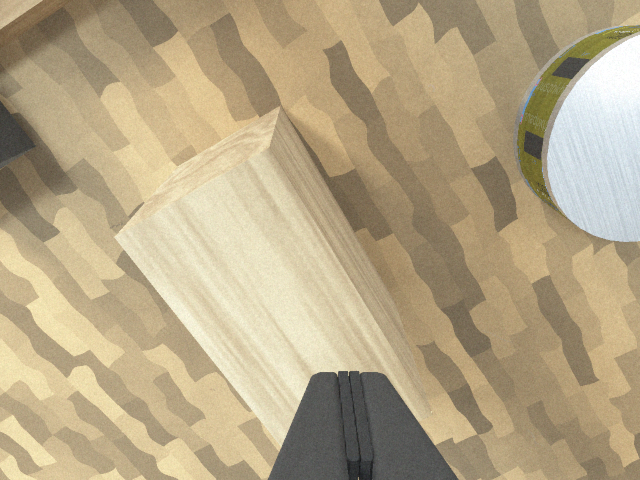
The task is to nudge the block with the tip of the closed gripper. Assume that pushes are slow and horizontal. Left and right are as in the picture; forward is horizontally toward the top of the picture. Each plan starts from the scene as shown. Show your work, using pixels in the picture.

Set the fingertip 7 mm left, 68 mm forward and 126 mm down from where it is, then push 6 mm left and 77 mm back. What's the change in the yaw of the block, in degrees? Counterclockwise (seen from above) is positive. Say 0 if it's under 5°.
Center of mass: [290, 277]
Path: [304, 20] to [292, 213]
Looking along the push, its line passes 1 mm right of the center of mass.
The fingertip meets that side 56° from head-on, so it slides along it, and the force ends up right of the center of mass.
That turns it counterclockwise.
Answer: 7

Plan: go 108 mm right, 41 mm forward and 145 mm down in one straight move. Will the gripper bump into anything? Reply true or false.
Path of the gripper's tip: [347, 381] to [566, 89]
Height above the table: 145 mm to 0 mm
After 142 mm, a finger hits the can at [551, 130].
Answer: true
